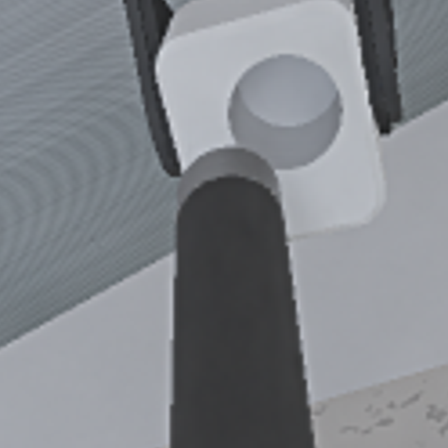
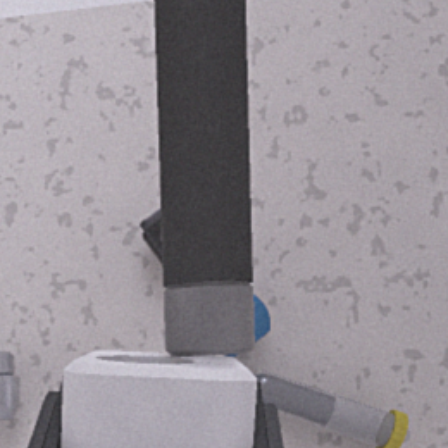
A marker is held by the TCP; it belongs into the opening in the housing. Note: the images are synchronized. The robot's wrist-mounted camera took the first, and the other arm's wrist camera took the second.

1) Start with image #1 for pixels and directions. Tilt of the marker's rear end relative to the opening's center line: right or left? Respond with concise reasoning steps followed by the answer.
Leading end at (228, 196)
50 mm back along its center line: (236, 342)
If it were straight, that would be at (203, 336)
The difference has a component of 33.7 px right
At about 7.59 px/mm, that's 33.7 / 7.59 = 4.4 mm
Its rear end leans asin(4.4 / 50) = 5° that way, so its leading end points left
So: right
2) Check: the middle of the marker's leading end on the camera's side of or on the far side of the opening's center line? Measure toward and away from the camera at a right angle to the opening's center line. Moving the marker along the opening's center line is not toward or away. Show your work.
Image #1: leading end at (228, 196), opening at (284, 113)
Image #2: leading end at (209, 354), opening at (145, 359)
Let g be the gap along the axis, d the offset away from image #1's camera, and s the offset to the right in image #1
s ≈ -7.0 mm
In image #1 it looks 13.1 mm out along the axis: 0.3 g + 0.95 d + 0.05 s = 13.1
In image #2 it looks 1.6 mm out along the axis: 1.0 g + 0.07 d + 0.03 s = 1.6
Solving: g = 0.8 mm, d = 13.9 mm
So: far side
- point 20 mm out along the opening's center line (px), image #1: (280, 158)
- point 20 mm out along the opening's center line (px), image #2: (150, 244)
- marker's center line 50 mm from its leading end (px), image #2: (201, 86)
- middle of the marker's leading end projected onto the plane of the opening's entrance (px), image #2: (209, 358)
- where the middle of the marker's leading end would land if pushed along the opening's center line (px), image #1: (228, 194)
